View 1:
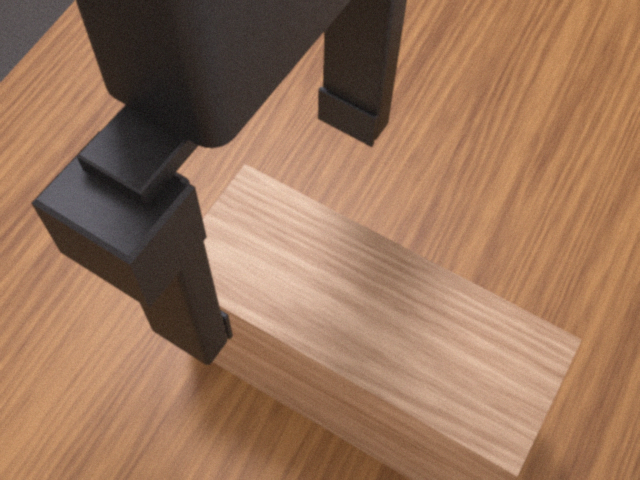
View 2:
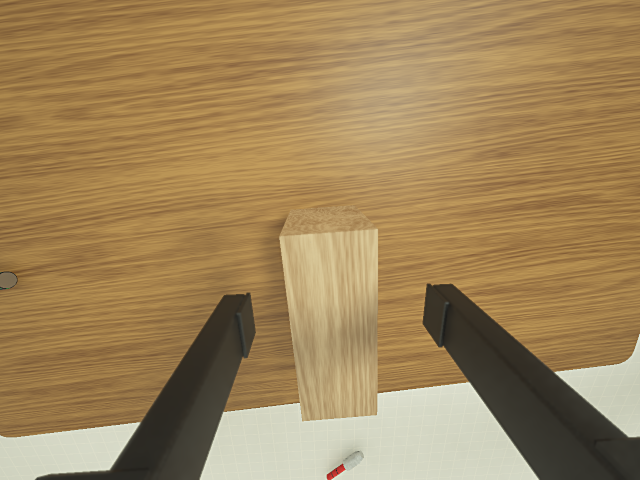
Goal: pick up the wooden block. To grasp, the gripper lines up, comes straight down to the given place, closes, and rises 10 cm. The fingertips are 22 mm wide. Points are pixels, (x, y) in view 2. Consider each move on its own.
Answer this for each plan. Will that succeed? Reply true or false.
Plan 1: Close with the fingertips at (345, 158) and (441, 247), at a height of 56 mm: false
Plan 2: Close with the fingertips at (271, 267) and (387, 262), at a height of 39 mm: true
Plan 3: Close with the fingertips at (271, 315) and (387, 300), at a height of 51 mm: true
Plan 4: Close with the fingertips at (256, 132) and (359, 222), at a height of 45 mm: false
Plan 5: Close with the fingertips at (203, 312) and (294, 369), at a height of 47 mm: false
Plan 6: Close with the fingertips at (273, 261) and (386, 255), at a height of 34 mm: true
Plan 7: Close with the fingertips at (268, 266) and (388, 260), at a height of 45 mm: true
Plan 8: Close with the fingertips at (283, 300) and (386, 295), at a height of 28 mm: true
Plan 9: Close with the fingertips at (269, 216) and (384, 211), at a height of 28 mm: true
